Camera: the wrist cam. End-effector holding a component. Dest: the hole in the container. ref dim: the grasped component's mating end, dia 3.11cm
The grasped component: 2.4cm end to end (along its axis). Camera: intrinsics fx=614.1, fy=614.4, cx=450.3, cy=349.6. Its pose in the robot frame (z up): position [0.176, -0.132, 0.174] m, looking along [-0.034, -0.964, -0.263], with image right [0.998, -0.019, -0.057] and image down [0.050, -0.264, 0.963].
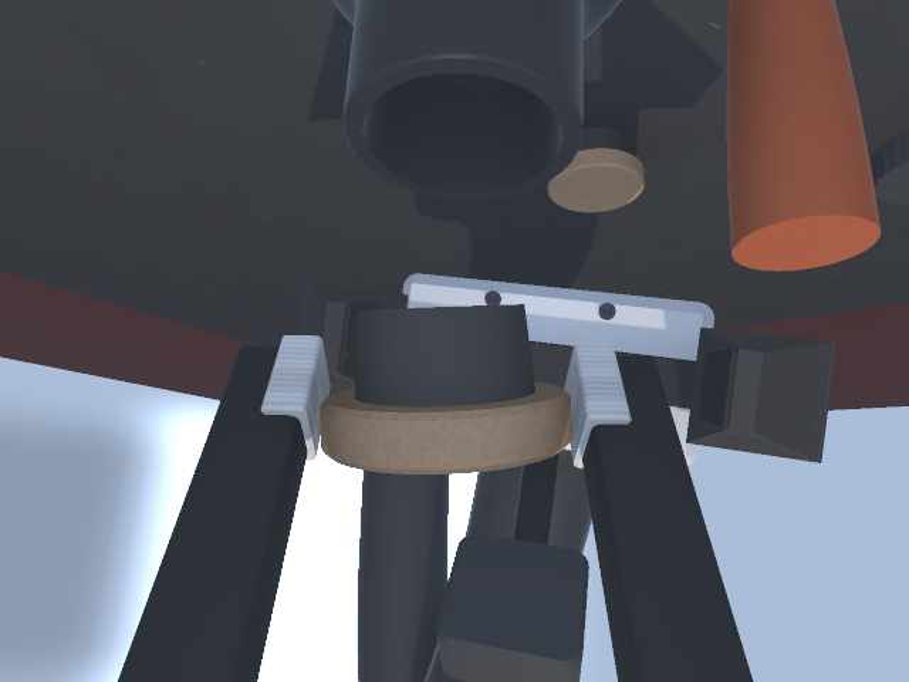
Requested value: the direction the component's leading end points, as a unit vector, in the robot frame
[-0.08, 0.33, -0.94]
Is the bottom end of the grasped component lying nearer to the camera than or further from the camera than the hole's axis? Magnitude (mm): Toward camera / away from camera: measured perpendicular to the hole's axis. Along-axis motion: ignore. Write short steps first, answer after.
Leading end at [441, 307], hole at [462, 142]
Gap along the axis ≈ 22.4 mm
Pushed straight in, it lands at [449, 192]
Its miss has a component of 51.1 px further from the camera
Scale that way ≈ 3.18 px/mm
Offset = 51.1 / 3.18 = 16.1 mm
Answer: further, 16.1 mm
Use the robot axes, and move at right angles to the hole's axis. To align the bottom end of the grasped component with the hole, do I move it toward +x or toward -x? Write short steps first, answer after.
Move to the right ≈ 1.7 mm, along [1.00, -0.05, 0.00]
Move further from the camera ≈ -16.1 mm, along [-0.05, -1.00, 0.00]
x: 1.7 × 1.0 + -16.1 × -0.05 = 2.5 mm
Answer: +x
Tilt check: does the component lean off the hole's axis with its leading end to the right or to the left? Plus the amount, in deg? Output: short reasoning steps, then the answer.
Leading end at [441, 307]
20 mm back along its center line: [446, 420]
If it were straight, that would be at [434, 421]
The difference has a component of 11.6 px to the right
At about 5.82 px/mm, that's 11.6 / 5.82 = 2.0 mm
Its rear end leans asin(2.0 / 20) = 6° that way, so its leading end points to the left
Answer: left, 6°
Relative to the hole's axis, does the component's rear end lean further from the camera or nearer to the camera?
further
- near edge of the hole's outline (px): [467, 73]
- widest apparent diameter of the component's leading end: 165 px
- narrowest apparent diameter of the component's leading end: 3 px
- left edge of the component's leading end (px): [359, 310]
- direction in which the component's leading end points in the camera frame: [-0.04, -1.00, -0.06]
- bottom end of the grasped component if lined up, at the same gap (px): [454, 272]
